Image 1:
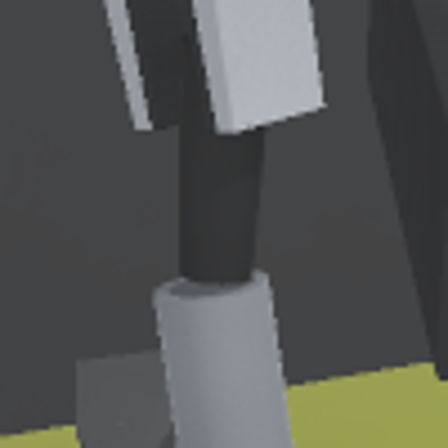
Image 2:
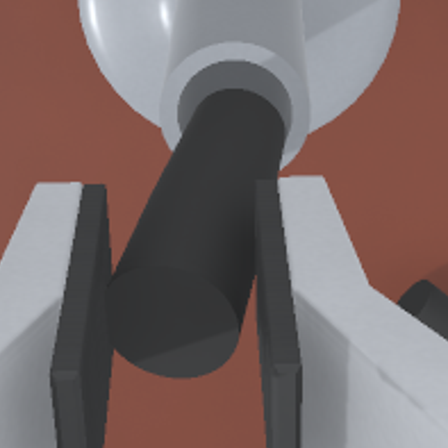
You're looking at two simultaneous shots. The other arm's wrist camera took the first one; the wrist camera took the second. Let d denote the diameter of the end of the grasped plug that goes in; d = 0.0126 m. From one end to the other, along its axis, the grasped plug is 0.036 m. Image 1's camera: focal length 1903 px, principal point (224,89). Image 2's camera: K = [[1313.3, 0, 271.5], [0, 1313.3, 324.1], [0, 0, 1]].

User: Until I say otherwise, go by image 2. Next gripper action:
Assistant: Swing the grasped plug's back end 9.5 degrees to the right and 7.0 degrees toward the viewer, pivoting on its tip. Shift the grasped plug 1.4 mm toward the viewer. Then push it straight in.
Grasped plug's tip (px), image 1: (216,274)
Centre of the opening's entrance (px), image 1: (210,284)
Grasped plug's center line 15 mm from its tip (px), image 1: (220,177)
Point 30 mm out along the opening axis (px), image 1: (181,88)
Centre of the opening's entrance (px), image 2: (234,114)
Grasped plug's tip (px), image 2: (238,131)
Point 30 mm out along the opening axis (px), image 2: (230,239)
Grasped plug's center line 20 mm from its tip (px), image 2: (203,229)
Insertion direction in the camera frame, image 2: [-0.01, -0.53, 0.85]
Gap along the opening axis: 1.3 mm
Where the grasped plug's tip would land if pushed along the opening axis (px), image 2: (238,126)
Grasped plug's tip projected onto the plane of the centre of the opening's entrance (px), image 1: (217,282)
